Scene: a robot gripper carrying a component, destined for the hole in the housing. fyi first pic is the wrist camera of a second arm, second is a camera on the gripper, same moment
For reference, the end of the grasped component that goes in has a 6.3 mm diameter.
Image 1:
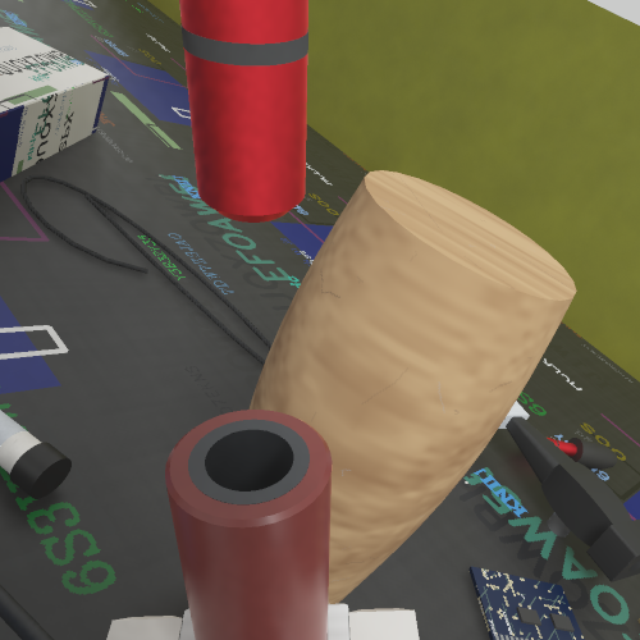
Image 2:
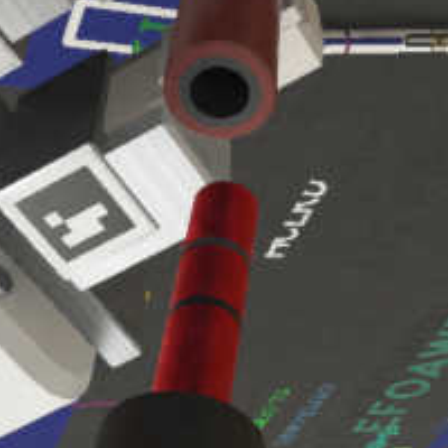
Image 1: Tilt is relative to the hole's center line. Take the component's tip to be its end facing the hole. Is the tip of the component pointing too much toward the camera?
No
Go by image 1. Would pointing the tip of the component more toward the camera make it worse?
No
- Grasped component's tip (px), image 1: [252, 204]
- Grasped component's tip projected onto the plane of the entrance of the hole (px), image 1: [266, 444]
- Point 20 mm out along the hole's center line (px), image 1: [231, 214]
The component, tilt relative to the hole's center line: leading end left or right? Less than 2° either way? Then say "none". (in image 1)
none
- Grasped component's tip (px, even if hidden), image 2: [227, 200]
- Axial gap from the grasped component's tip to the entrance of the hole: 20.0 mm
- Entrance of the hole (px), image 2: [219, 92]
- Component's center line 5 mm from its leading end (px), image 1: [249, 123]
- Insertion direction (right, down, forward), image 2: [-0.02, -0.60, 0.80]
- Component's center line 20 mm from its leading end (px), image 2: [199, 351]
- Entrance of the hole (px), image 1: [249, 459]
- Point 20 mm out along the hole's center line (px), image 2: [206, 199]
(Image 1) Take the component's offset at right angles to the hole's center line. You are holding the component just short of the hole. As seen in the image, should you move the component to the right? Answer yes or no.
No
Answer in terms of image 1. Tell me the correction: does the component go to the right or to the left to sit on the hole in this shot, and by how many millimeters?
To the left, 1.3 millimeters
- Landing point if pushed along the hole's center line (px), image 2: [238, 94]
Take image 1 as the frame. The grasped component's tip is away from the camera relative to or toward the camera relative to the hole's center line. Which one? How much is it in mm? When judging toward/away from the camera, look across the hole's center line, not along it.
1.5 mm away
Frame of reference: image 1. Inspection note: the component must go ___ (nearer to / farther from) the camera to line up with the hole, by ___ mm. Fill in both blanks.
Nearer to, 1.5 mm
